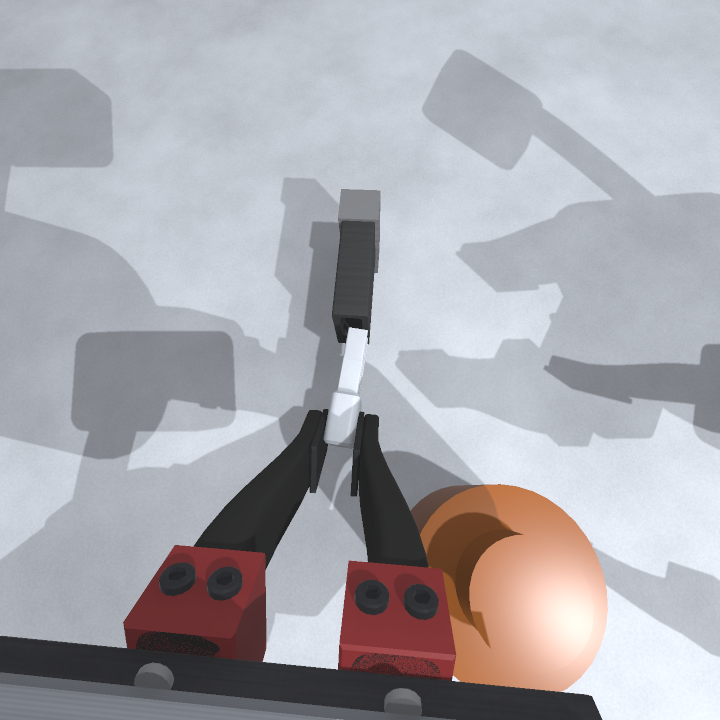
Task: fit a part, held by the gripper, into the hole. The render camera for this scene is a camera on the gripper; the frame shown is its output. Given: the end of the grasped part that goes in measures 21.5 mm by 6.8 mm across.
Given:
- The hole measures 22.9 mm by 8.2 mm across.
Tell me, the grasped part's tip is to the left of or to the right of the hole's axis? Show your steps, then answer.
Tip at [358, 336], hole at [351, 330]
Gap along the axis ≈ 2.2 mm
Pushed straight in, it lands at [359, 331]
Its miss has a component of 7.5 px to the right
Scale that way ≈ 2.66 px/mm
Offset = 7.5 / 2.66 = 2.8 mm
So: right
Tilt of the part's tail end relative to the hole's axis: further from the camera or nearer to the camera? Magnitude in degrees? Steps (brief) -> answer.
If it were straight, the part would be seen about 68° from end-on
It's seen about 74° from end-on
Its tail end leans 74 - 68 = 6° further from the camera, so its tip points nearer to the camera
So: 6 degrees further
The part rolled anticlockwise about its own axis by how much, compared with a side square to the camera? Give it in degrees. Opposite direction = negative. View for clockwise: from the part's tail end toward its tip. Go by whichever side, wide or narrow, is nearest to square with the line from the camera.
4
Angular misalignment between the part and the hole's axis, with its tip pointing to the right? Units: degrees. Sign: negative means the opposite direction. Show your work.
Tip at [358, 336]
30 mm back along its center line: [344, 416]
If it were straight, that would be at [352, 416]
The difference has a component of 7.6 px to the left
At about 2.83 px/mm, that's 7.6 / 2.83 = 2.7 mm
Its tail end leans asin(2.7 / 30) = 5° that way, so its tip points to the right
So: 5
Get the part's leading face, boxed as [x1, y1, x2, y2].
[348, 327, 368, 345]
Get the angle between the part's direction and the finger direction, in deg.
59
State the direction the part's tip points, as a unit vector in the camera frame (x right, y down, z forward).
[0.17, -0.96, 0.23]
